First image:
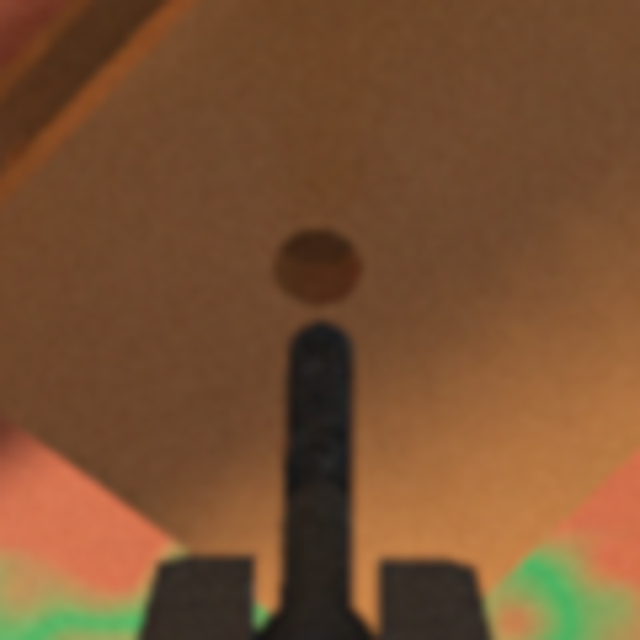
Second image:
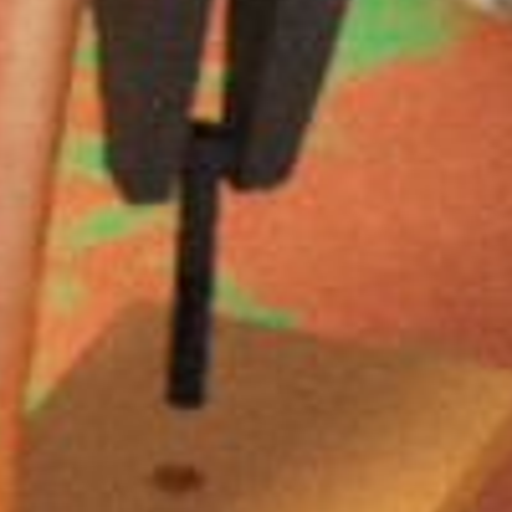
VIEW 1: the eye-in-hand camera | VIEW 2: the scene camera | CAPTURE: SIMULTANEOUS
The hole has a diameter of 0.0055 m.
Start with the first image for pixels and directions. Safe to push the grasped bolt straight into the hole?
Yes. It's lined up and straight, so guide it straight in.
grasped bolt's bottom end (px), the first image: [321, 348]
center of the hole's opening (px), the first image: [317, 267]
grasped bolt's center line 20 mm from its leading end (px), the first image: [316, 588]
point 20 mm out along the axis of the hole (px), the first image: [312, 484]
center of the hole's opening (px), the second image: [177, 479]
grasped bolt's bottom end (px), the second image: [185, 401]
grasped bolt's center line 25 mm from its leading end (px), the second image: [202, 152]
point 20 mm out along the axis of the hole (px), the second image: [190, 284]
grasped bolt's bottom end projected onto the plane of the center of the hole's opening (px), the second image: [180, 478]
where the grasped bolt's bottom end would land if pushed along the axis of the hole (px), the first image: [322, 267]
